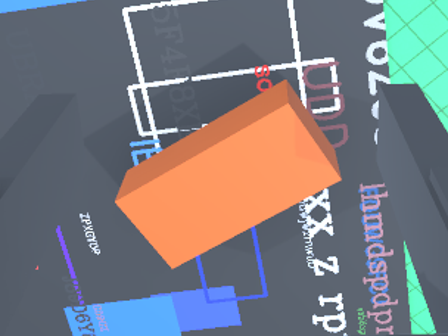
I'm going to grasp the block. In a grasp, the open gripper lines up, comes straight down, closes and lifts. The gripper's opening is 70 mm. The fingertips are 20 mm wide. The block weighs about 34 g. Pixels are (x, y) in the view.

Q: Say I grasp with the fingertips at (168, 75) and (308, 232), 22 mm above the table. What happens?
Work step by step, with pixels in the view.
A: Way in: clear.
Between the pads: nothing. They close 5 mm short of it.
Answer: The fingers miss it, and close on air.
